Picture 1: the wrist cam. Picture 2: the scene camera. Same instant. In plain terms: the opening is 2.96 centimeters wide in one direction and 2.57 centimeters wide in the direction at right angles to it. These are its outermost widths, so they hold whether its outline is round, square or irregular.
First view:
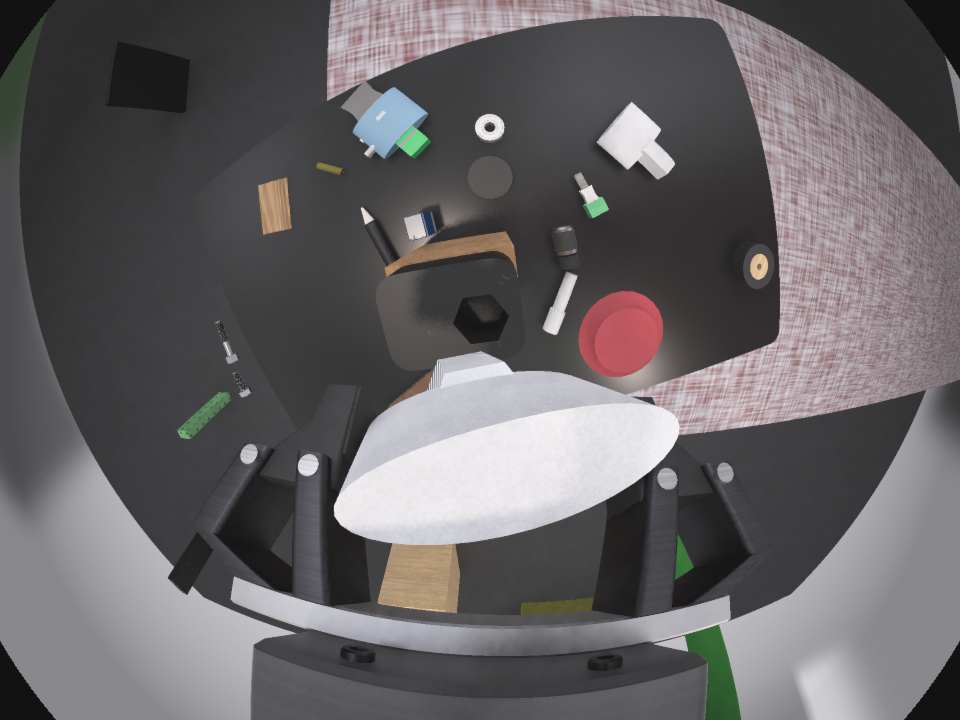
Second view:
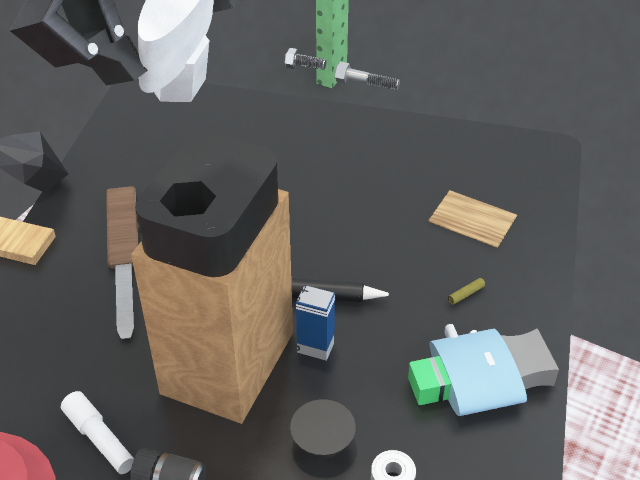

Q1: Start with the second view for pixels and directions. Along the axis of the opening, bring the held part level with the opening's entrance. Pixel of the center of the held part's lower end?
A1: (190, 195)

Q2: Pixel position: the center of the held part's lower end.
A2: (174, 80)

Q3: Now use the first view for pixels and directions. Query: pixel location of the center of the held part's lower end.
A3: (465, 392)

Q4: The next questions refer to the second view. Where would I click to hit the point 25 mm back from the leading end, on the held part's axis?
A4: (176, 49)

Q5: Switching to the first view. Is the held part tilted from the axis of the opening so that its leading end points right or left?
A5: Left

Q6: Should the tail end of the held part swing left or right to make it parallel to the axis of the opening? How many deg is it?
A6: 10° left

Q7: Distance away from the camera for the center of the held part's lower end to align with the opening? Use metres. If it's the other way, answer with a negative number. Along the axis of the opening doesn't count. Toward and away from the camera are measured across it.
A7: -0.0008

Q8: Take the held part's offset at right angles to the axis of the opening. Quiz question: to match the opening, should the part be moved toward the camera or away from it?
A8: Toward it

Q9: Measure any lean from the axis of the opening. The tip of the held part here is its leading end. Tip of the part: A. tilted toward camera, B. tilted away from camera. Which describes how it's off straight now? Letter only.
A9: B

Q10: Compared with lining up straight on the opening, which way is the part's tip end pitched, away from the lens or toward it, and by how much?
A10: Away from the lens, 20°

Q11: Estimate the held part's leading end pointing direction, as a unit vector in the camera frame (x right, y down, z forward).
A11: [-0.17, -0.10, 0.98]

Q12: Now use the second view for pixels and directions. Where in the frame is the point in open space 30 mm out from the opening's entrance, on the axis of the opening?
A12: (182, 154)

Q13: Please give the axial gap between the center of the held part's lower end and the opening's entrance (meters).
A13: 0.0732

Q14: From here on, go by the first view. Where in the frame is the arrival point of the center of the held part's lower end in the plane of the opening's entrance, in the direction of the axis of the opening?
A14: (476, 320)

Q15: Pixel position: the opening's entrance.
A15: (480, 319)

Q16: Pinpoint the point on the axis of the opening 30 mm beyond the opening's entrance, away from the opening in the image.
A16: (478, 341)

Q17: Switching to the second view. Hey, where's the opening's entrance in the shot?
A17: (188, 198)

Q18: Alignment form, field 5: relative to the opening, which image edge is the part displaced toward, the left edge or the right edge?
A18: Right edge

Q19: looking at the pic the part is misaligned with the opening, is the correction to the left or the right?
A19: to the left
